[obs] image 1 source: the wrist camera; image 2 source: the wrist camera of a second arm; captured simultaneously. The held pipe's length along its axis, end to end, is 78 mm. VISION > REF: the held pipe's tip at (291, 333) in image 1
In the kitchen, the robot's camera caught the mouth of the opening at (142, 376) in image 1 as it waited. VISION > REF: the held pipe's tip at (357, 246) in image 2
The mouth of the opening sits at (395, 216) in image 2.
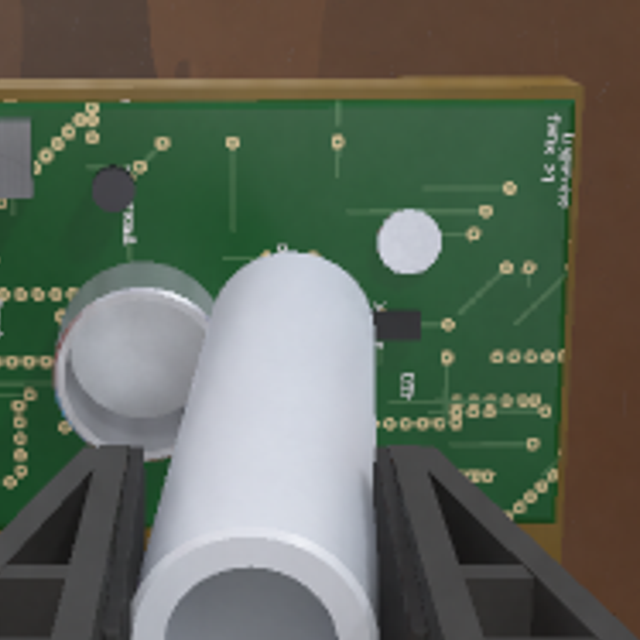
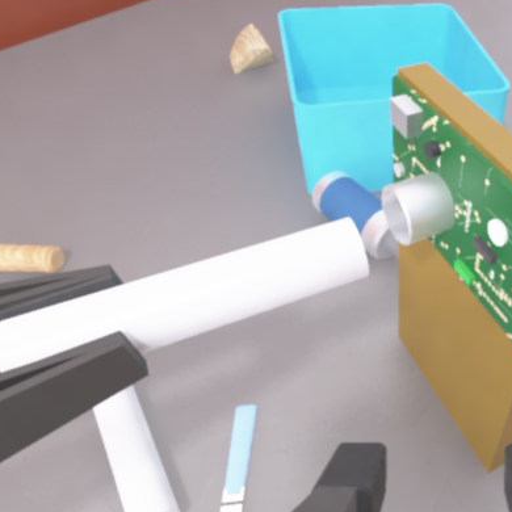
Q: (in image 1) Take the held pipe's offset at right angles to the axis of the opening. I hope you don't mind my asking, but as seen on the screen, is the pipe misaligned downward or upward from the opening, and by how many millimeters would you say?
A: Upward, 8.7 mm

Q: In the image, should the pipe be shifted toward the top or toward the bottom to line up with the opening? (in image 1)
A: Toward the bottom

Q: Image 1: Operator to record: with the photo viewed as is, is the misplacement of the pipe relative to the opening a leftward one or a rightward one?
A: Rightward

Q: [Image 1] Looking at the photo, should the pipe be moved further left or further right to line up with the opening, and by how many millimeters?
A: Further left, 14.9 mm

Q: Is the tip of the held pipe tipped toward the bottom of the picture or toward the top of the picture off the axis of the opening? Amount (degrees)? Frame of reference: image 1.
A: 3° up

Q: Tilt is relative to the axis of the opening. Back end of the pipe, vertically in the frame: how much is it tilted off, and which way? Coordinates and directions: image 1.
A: 3°, down

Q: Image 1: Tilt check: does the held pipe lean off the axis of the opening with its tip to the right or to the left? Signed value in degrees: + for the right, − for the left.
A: 6

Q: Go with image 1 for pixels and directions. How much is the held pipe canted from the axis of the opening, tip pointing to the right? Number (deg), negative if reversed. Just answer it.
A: 6
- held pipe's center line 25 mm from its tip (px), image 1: (282, 406)
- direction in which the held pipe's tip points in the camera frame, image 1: [0.06, -0.35, 0.94]
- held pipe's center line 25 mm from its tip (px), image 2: (262, 277)
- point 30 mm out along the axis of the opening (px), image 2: (302, 248)
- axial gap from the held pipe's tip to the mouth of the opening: 19.0 mm
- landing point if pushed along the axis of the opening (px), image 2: (419, 224)
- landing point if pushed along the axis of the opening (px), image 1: (280, 296)

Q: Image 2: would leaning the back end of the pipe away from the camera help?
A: no

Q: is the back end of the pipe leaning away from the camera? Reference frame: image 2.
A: yes

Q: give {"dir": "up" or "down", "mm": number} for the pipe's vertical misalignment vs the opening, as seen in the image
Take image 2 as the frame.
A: {"dir": "down", "mm": 4.6}

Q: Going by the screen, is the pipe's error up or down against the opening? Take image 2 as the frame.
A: The error is down on the screen.
